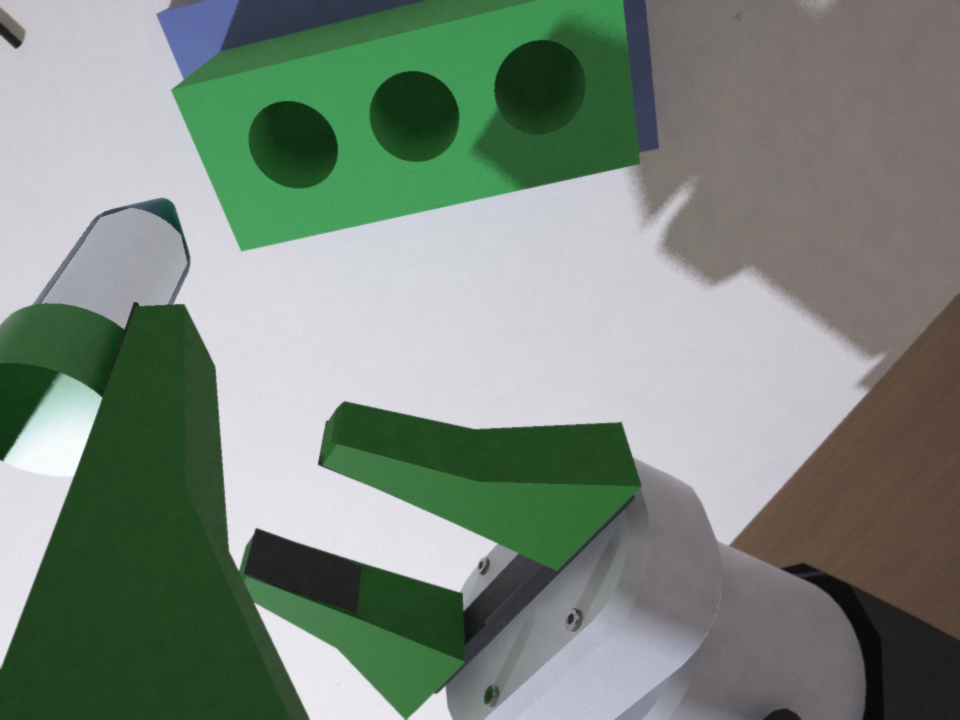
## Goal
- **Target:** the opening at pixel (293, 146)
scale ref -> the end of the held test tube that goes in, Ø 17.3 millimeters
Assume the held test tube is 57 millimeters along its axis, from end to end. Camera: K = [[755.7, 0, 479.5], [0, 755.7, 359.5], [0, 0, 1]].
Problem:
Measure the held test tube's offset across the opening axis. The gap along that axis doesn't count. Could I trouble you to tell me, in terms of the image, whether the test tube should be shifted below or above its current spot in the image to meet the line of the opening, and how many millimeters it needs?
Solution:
Above, 1.8 mm
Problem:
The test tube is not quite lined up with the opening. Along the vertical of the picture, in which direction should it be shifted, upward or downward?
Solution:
Upward
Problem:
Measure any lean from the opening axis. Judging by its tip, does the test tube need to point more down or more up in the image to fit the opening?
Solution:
down
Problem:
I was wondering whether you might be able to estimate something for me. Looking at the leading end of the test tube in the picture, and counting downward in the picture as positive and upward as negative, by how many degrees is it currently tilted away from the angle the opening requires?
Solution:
-7°
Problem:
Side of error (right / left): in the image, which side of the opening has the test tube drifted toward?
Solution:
Left
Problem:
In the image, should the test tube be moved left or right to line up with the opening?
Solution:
Right
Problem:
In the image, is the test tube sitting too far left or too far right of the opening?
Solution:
Left
